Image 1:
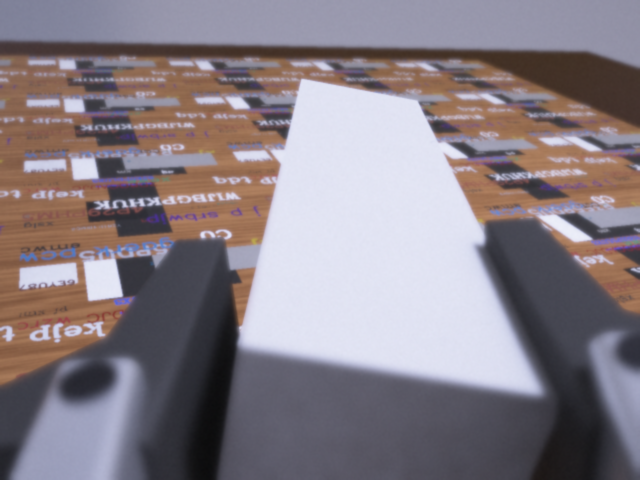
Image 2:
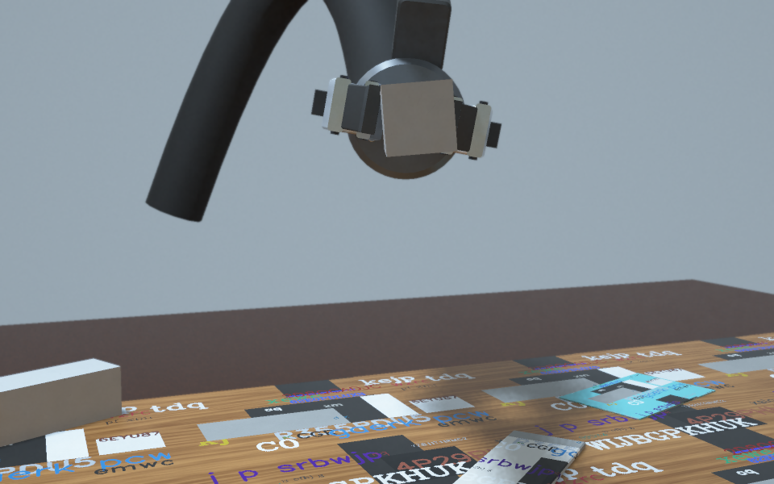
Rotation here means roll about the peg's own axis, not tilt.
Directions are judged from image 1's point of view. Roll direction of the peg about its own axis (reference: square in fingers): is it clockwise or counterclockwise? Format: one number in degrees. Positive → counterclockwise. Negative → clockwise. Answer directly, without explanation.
-14.9
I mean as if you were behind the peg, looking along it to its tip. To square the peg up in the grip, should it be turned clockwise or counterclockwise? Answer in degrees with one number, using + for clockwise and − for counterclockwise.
-14.9
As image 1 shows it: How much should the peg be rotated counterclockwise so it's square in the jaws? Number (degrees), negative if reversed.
+14.9
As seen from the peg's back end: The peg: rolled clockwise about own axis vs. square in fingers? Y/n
yes
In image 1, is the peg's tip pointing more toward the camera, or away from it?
away
